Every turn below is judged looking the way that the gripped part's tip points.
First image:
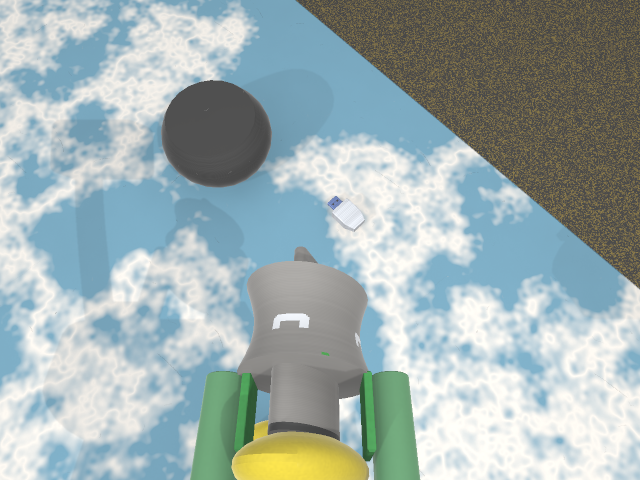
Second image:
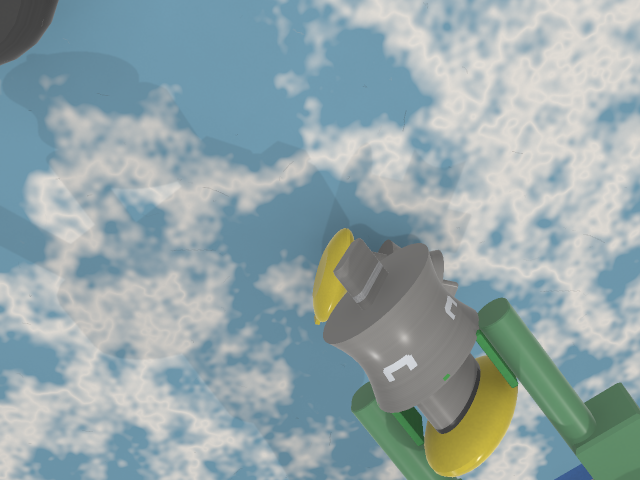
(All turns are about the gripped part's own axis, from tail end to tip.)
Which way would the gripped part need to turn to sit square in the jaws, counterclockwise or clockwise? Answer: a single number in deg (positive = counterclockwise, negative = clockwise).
-21
